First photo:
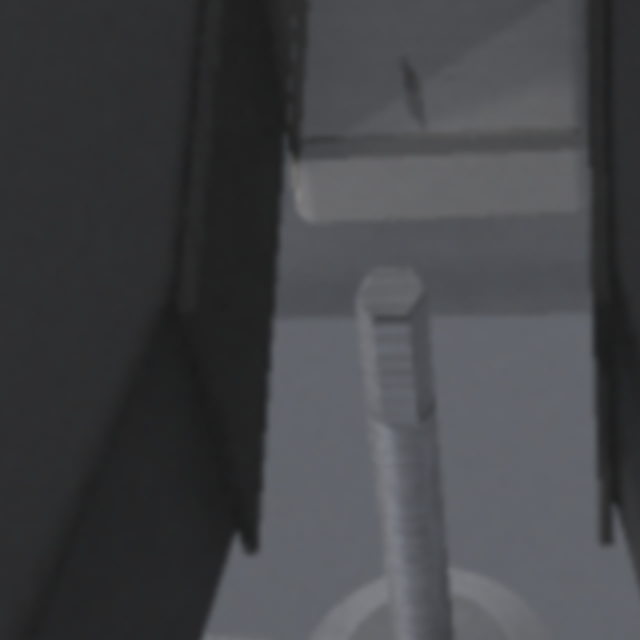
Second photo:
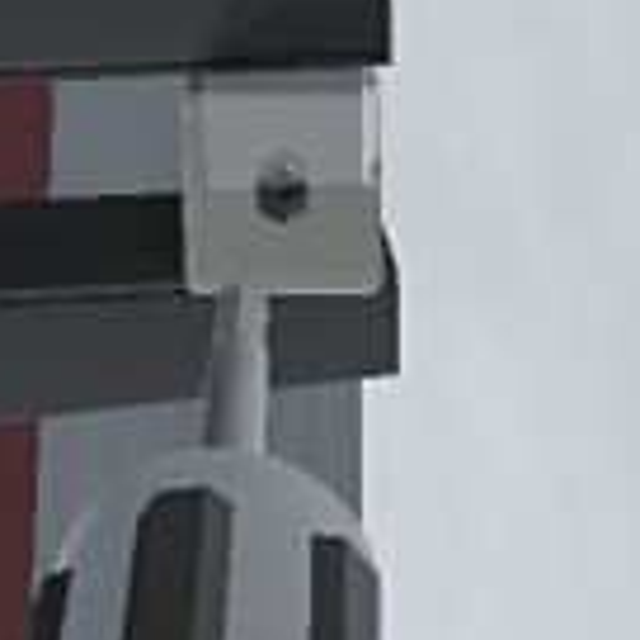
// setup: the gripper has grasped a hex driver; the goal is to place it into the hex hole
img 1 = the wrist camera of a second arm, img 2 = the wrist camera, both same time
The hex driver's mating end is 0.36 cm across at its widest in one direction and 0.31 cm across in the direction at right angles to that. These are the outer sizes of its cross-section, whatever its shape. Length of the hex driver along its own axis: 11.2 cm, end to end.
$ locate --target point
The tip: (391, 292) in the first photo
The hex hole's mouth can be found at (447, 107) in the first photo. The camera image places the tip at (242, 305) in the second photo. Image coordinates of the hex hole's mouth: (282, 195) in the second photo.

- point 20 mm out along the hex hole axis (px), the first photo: (468, 337)
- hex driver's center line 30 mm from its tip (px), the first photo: (418, 582)
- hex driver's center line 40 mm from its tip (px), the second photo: (221, 566)
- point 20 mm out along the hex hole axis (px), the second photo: (276, 293)
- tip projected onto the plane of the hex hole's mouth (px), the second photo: (247, 247)
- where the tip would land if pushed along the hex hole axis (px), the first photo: (373, 151)

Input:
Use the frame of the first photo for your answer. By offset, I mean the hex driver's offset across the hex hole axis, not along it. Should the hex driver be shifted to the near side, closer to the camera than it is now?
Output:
No

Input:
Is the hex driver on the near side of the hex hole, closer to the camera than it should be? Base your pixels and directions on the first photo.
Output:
Yes

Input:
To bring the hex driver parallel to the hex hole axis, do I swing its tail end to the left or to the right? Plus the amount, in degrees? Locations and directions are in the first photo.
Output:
right, 0.9°

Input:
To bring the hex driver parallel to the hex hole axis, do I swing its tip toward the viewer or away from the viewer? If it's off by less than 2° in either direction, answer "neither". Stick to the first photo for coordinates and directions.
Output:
neither

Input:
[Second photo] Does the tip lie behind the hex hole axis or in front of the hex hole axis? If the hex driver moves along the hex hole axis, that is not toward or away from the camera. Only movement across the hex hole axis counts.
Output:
behind

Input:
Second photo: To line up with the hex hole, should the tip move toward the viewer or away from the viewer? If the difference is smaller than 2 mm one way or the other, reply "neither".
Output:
toward
